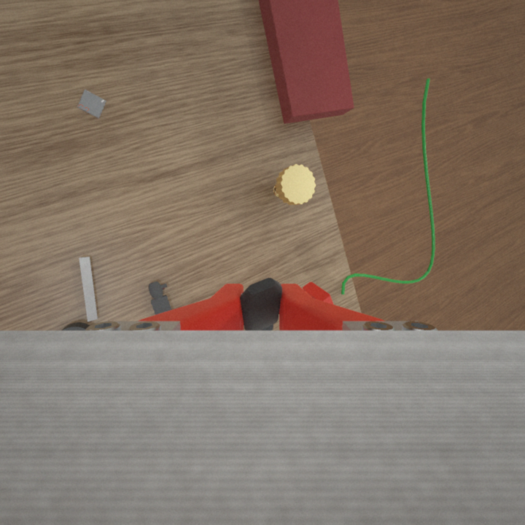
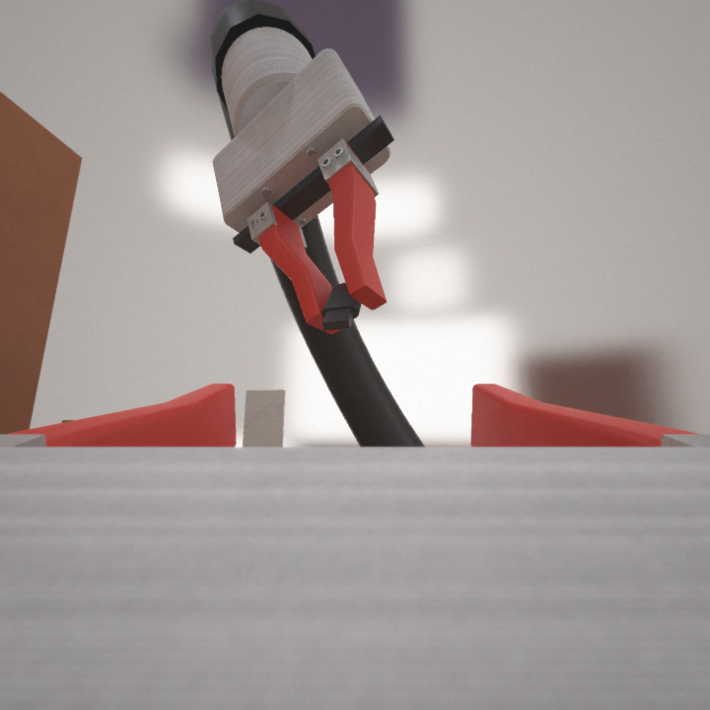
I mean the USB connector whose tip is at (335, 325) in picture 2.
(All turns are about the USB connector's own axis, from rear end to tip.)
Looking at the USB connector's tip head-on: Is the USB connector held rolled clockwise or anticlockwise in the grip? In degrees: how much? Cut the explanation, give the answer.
25 deg clockwise

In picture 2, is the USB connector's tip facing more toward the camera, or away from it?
Toward
